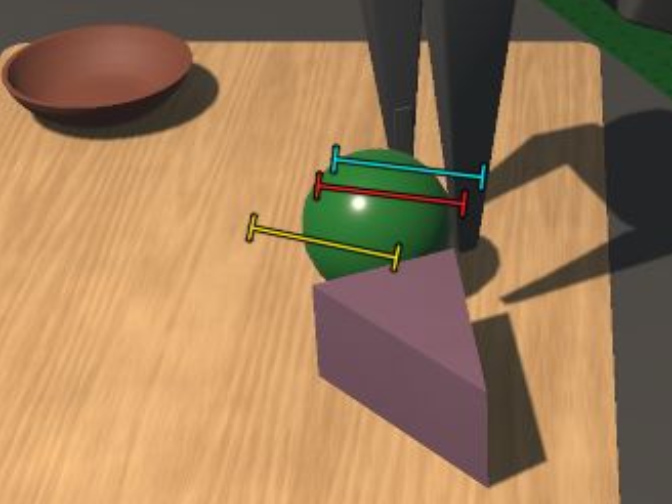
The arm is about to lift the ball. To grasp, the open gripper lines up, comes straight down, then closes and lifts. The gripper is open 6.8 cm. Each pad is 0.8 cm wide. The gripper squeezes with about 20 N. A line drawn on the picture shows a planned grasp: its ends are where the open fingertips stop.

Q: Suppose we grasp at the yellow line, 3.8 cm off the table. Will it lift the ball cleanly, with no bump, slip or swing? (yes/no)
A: no
